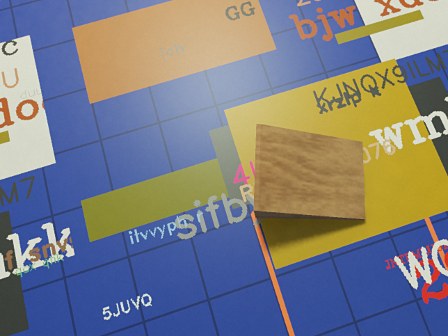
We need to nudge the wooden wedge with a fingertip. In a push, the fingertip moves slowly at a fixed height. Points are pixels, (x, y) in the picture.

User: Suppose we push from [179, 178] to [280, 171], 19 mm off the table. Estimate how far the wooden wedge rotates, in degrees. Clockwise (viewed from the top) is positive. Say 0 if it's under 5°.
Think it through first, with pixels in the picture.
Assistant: In the picture, it goes mostly right.
The center of mass is at [296, 175]. Projected to the push's height, it's at [298, 170].
The push's line passes through the center of mass.
Pushing right, through the center of mass, slides it with almost no turn.
Answer: 0
